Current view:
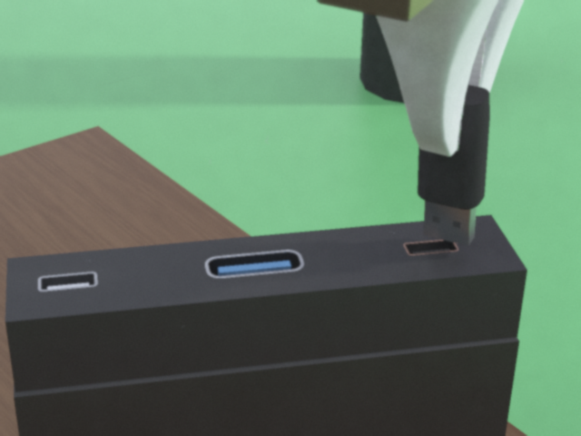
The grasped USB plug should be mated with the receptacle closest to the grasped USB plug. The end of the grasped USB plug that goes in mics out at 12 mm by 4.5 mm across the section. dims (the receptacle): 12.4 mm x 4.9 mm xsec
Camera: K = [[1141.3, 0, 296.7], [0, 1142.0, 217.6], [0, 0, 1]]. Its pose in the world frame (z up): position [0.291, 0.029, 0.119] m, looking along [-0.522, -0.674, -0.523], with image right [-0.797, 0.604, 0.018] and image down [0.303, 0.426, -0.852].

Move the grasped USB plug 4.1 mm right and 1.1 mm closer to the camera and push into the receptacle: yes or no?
No. That move goes the wrong way. Swing the grasped USB plug's upper end 3 degrees right and 3 degrees farther from the camera, pivoting on its tip. Roll it 38 degrees counterclockwise, as seen from its upper end. Move the grasped USB plug 4.1 mm left and 1.1 mm closer to the camera. Then slide it straight in.

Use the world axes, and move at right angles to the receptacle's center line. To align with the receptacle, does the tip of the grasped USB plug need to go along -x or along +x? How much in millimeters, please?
+x, 3.7 mm

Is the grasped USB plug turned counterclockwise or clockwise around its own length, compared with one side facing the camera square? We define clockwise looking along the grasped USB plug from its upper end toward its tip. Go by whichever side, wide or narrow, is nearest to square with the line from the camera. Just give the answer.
clockwise

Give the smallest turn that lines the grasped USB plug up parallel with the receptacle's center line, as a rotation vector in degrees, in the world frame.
[0, -4, 0]

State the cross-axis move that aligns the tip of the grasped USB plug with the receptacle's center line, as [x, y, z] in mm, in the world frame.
[3.7, -2.2, 0.0]

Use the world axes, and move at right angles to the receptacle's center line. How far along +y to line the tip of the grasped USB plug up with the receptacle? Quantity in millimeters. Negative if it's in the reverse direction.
-2.2

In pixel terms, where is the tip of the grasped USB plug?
(448, 236)

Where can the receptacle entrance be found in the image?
(431, 247)

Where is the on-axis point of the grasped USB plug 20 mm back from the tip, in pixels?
(452, 167)

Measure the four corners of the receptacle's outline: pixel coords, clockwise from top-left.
(404, 244), (451, 239), (457, 250), (409, 254)

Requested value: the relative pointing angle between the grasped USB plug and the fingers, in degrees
5 degrees

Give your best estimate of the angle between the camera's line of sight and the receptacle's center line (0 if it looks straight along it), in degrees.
57 degrees

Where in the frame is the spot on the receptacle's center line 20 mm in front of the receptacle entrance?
(437, 177)

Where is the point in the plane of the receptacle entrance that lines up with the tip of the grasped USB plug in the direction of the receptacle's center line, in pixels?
(447, 246)
